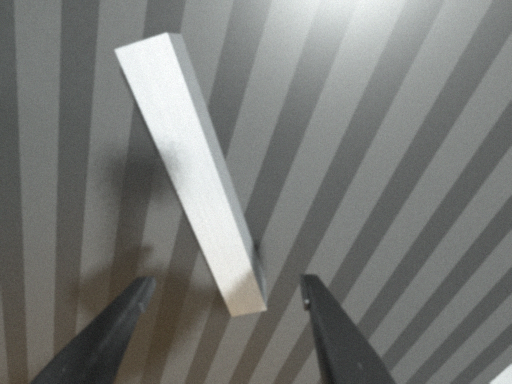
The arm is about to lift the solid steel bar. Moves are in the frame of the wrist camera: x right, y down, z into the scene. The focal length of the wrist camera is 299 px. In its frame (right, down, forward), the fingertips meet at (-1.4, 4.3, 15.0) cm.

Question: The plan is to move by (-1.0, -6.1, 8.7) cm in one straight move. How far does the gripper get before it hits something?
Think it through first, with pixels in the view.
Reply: Path of the gripper's tip: (227, 278) to (225, 169)
Height above the table: 8.3 cm to -2.2 cm
After 8.5 cm, a finger hits the table at (275, 187).
Answer: About 8.5 cm

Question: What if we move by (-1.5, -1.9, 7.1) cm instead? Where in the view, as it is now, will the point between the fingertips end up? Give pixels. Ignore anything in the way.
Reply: (215, 224)

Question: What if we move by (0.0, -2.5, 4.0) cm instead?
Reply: (233, 221)

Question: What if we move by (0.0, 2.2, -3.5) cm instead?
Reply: (218, 362)

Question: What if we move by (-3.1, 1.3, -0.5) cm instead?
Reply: (162, 308)
